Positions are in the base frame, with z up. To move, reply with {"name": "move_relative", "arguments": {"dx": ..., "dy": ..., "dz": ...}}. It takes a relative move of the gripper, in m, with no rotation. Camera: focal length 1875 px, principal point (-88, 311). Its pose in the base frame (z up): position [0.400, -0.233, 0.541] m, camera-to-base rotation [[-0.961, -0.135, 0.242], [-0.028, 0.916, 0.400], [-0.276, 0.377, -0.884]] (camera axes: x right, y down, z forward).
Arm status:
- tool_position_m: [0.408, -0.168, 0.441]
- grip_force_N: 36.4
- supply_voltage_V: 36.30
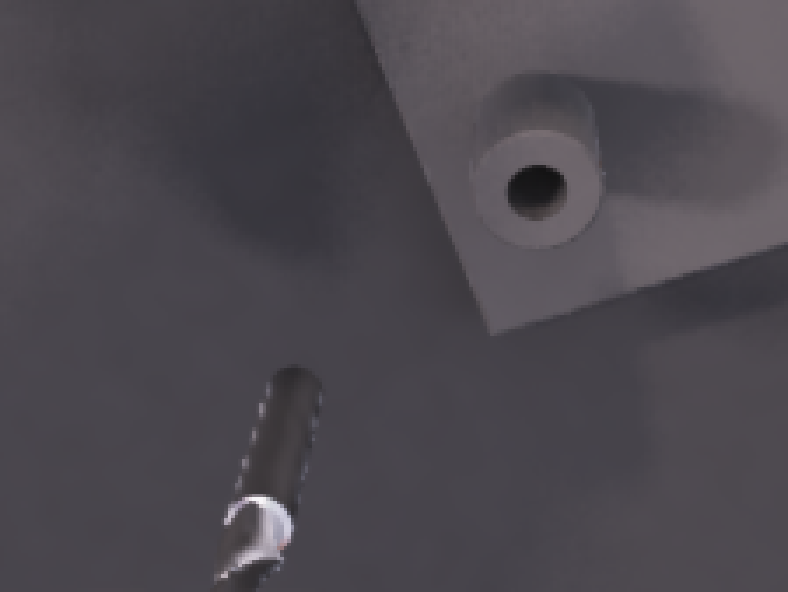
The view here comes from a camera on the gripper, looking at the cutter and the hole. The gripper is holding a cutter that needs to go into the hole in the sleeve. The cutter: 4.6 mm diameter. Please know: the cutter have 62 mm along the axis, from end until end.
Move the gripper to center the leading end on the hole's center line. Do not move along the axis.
{"name": "move_relative", "arguments": {"dx": -0.017, "dy": -0.015, "dz": 0.000}}
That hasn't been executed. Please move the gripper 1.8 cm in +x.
{"name": "move_relative", "arguments": {"dx": 0.018, "dy": 0.000, "dz": 0.000}}
